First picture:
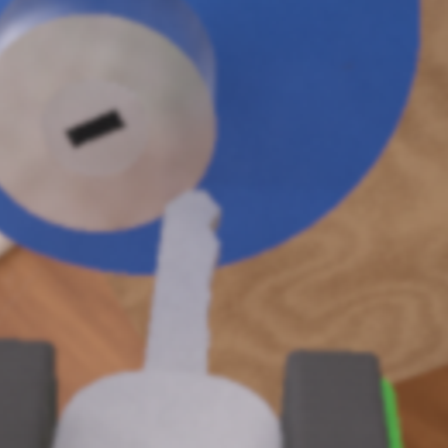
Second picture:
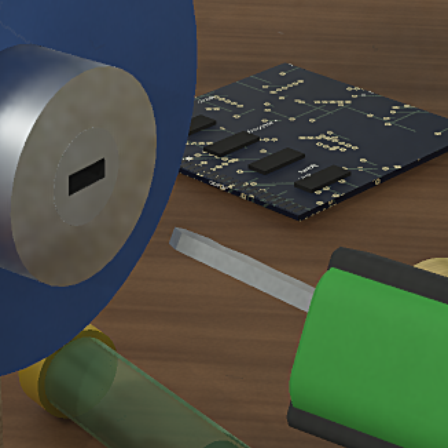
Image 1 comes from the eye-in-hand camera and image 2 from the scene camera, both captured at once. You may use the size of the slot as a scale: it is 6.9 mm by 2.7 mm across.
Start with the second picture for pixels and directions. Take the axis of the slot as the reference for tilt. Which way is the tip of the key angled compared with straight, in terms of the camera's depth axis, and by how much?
Away from the camera, 3°
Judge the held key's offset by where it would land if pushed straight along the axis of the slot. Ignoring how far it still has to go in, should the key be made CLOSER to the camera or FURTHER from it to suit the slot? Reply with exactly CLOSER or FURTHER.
CLOSER
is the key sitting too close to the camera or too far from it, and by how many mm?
too far from the camera, 12.1 mm
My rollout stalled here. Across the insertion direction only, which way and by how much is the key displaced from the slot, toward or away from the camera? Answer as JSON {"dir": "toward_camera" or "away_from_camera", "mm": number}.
{"dir": "away_from_camera", "mm": 12.1}
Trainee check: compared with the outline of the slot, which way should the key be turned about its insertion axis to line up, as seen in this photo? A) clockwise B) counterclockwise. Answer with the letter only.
B
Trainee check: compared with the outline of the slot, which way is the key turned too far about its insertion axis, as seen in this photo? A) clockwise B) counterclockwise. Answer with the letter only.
A
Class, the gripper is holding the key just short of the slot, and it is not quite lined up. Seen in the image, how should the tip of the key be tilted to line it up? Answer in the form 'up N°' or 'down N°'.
down 5°
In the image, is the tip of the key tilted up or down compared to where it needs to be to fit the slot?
up
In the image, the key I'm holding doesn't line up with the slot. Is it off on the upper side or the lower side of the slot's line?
lower
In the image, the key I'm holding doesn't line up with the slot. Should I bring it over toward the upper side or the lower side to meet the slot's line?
upper
